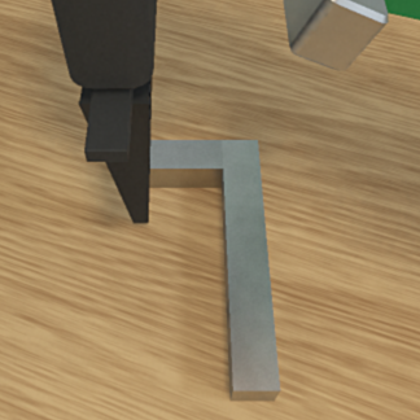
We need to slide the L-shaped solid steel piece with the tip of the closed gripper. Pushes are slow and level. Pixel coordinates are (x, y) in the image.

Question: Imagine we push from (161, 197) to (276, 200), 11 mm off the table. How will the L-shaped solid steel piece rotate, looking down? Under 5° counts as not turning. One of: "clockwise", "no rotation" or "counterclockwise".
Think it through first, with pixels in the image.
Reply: In the image, it goes mostly right.
The center of mass is at (228, 232).
The push's line passes above the center of mass.
Pushing right, above the center of mass, turns it clockwise.
Answer: clockwise
